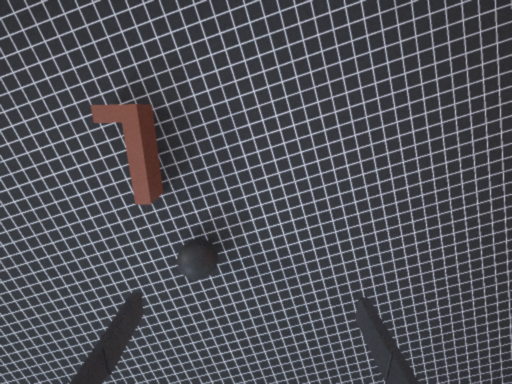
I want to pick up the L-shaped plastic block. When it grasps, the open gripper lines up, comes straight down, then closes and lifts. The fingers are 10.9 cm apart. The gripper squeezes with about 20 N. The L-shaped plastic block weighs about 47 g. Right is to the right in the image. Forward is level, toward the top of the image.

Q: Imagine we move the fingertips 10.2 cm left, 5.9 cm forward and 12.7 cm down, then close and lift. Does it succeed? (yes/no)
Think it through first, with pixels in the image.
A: Open fingertips: (77, 150) and (199, 154)
Their height above the table: 2.1 cm
Way in: clear.
The fingers overlap it by 1.3 cm from their tips.
Width at the pads: 1.3 cm
Once gripped, the pads press on it head-on.
Weight: about 47 g
Center of mass: (138, 145), 0.7 cm horizontally from the middle of where it's gripped
The pads can hold that.
Answer: yes

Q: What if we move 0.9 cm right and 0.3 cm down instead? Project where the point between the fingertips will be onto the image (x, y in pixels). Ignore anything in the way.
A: (268, 301)

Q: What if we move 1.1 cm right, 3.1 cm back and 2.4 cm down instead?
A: (268, 319)

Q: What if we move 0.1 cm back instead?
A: (250, 307)

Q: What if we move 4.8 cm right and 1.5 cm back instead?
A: (340, 329)
